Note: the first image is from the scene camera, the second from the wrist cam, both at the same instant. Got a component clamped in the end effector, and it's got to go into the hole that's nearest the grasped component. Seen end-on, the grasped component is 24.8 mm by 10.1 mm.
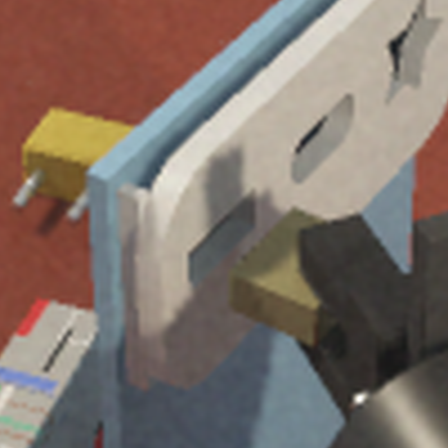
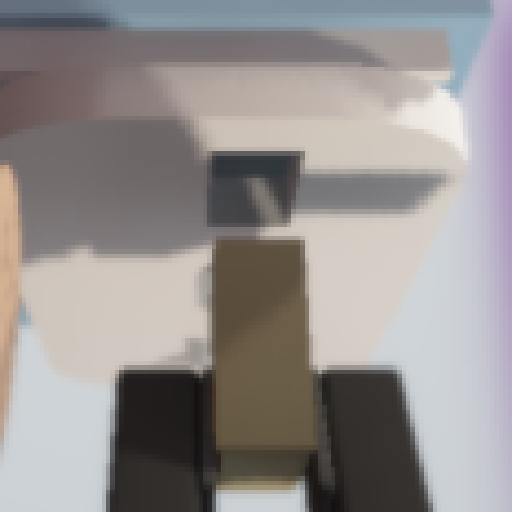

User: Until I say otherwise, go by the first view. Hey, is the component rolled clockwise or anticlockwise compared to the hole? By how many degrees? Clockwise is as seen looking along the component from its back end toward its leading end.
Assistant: 0°
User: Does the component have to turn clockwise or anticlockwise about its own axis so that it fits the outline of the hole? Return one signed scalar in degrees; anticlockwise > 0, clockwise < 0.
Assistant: 0
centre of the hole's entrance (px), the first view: (223, 239)
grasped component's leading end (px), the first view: (260, 256)
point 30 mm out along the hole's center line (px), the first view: (345, 291)
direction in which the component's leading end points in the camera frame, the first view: [-0.84, -0.29, 0.45]
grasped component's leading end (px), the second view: (253, 270)
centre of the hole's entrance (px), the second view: (252, 192)
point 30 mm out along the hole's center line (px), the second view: (261, 465)
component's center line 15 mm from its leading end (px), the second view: (258, 409)
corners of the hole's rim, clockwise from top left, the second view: (209, 152), (304, 152), (289, 227), (206, 227)
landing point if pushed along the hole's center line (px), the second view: (251, 191)
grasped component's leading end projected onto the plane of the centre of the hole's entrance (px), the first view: (222, 240)
